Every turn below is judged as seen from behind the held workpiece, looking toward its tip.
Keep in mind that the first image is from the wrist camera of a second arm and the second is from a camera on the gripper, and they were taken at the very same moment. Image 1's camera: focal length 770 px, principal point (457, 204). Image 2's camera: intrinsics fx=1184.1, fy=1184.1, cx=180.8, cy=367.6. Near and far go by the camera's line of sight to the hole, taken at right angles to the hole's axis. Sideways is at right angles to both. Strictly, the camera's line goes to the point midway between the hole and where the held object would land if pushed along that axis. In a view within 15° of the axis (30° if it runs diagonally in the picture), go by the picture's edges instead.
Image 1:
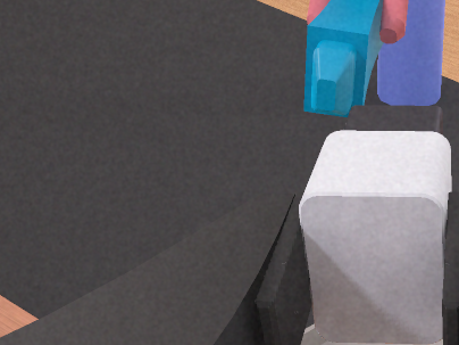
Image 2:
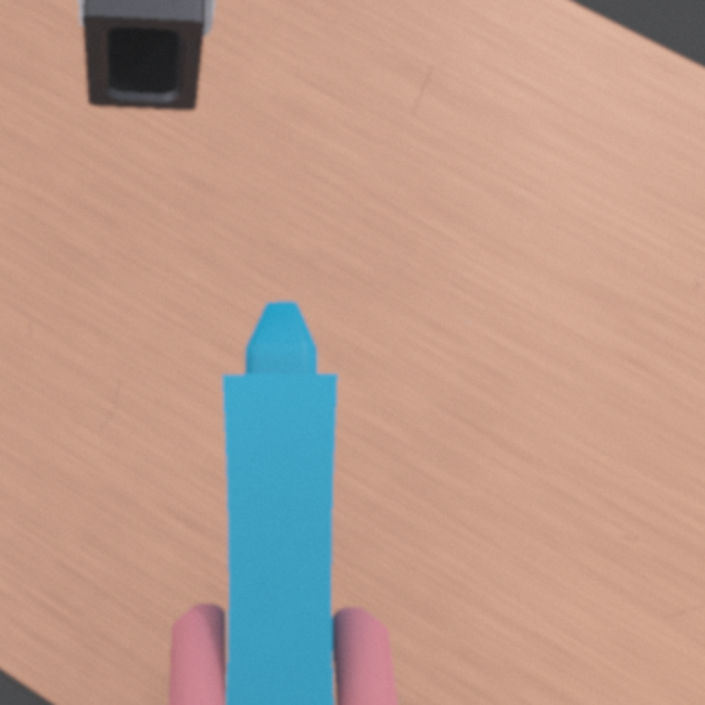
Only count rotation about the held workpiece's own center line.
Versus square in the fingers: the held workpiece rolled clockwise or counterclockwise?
counterclockwise
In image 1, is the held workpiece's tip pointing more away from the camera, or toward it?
toward
